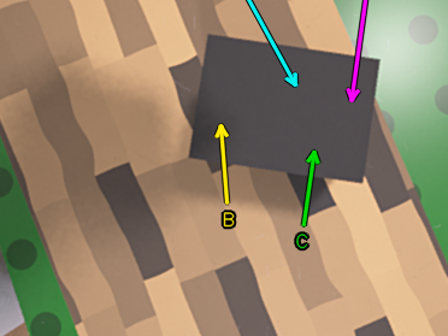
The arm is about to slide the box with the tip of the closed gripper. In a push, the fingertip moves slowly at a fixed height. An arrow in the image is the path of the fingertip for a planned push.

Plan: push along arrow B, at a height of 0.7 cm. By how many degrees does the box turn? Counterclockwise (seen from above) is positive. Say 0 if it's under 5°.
-35
